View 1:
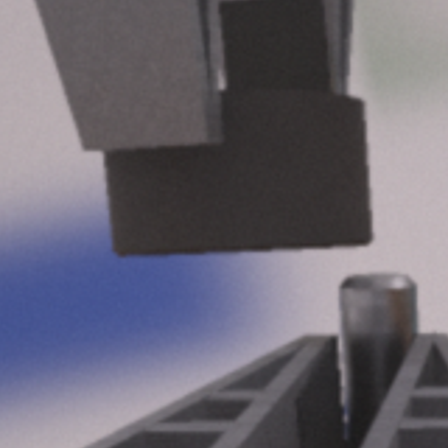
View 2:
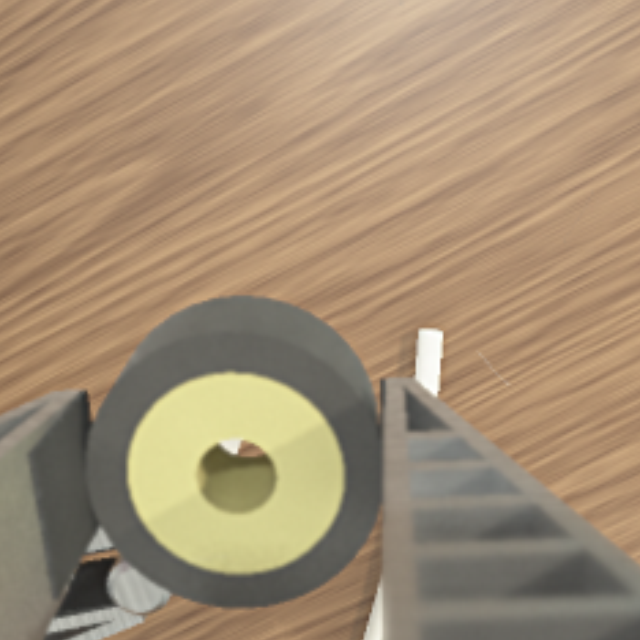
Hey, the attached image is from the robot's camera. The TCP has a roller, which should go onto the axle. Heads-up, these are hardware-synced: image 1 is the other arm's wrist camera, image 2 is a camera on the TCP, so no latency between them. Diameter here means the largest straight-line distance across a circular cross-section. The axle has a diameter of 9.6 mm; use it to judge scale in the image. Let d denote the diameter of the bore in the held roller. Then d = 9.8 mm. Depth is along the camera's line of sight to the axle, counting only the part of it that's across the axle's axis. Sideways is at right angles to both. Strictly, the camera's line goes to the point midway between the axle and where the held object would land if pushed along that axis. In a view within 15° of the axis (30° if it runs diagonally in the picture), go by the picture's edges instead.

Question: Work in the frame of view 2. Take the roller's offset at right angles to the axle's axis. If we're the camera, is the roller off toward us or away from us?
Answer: toward us
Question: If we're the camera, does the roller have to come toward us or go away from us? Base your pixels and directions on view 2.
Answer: away from us
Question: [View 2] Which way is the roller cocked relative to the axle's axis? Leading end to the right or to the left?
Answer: Left
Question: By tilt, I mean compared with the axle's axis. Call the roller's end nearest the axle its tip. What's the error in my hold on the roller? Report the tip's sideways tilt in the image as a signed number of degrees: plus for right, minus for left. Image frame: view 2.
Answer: -2°
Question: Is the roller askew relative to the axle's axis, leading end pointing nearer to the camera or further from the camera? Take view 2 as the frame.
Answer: Further
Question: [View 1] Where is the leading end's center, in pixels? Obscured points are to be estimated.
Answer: x=246, y=251
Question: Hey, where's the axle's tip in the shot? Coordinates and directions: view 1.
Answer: x=377, y=276
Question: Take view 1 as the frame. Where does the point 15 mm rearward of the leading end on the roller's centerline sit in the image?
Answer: x=238, y=143
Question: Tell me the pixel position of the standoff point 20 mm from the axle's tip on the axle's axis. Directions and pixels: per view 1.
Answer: x=369, y=106
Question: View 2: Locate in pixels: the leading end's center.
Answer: x=248, y=423
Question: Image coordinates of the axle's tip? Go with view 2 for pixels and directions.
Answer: x=137, y=591
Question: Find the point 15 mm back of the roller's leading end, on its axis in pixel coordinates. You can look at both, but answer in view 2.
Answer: x=239, y=462
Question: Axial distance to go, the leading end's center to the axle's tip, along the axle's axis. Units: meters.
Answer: 0.0015 m
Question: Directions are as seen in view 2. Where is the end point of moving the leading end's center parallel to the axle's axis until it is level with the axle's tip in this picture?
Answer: x=249, y=419
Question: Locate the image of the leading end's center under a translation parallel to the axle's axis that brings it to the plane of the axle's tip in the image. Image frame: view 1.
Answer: x=247, y=262
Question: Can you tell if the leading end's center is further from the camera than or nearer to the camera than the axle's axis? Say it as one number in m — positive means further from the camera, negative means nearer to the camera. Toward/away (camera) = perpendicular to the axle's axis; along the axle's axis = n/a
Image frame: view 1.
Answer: +0.0283
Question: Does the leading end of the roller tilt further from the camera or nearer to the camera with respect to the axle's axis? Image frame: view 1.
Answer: Nearer
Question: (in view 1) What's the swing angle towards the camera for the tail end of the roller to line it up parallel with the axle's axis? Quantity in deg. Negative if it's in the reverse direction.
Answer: +3
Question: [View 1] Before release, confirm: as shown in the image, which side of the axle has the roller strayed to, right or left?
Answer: Left
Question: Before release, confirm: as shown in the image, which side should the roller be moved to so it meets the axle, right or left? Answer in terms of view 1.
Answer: Right
